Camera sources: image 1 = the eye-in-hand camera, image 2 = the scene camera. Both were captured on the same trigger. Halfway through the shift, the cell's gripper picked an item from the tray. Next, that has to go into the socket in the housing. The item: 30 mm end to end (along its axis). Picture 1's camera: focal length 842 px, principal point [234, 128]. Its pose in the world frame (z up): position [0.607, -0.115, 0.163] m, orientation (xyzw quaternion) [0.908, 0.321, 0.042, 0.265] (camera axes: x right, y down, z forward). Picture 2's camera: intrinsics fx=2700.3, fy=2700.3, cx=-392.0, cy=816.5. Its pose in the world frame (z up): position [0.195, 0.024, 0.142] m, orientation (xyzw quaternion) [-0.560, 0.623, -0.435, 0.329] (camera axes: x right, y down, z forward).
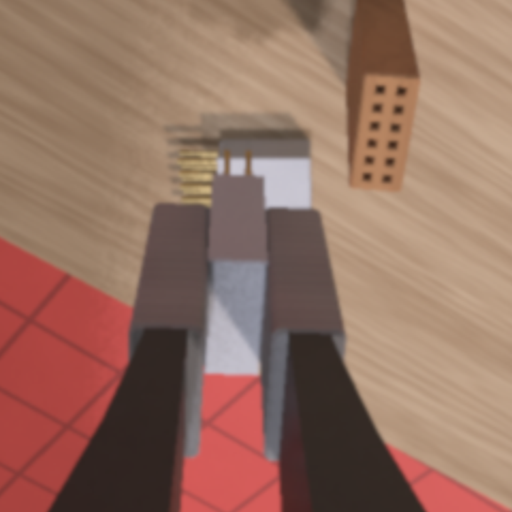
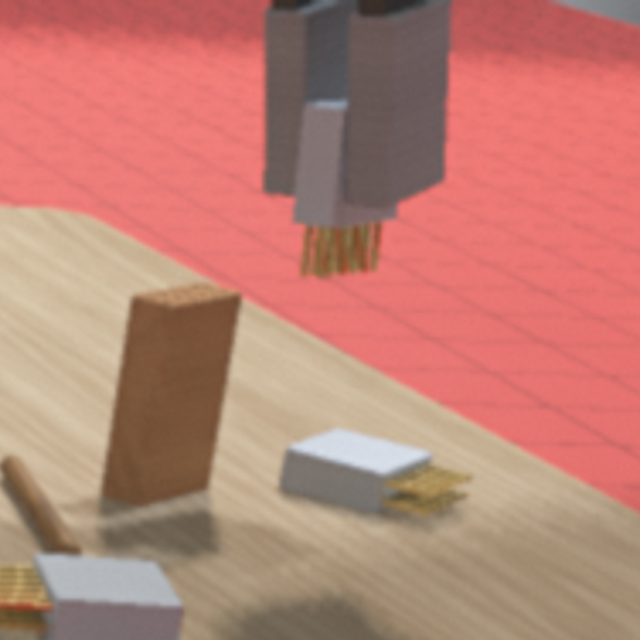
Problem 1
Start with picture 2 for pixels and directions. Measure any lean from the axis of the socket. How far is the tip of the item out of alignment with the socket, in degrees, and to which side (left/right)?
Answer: 4 degrees, right
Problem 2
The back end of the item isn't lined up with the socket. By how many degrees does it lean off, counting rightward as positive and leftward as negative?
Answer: -4°
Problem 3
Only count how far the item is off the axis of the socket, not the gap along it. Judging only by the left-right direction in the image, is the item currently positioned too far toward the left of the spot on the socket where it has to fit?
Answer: No
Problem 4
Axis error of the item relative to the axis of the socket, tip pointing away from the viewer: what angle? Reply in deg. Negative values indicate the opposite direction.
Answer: -3
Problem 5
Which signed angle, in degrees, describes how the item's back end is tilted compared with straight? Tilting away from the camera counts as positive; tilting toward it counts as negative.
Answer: +3°
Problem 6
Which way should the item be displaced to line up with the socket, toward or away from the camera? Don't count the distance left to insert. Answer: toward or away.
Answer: away
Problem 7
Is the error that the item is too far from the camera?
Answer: No
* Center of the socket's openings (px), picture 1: [383, 135]
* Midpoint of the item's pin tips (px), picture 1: [235, 195]
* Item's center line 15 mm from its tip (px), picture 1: [235, 253]
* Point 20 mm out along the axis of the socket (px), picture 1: [391, 204]
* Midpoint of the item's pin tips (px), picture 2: [338, 274]
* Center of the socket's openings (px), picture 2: [187, 293]
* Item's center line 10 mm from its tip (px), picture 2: [345, 217]
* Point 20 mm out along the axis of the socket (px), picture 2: [205, 183]
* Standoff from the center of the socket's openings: 7.8 mm
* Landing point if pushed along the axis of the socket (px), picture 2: [330, 316]
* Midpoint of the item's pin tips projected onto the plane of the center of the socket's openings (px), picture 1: [239, 170]
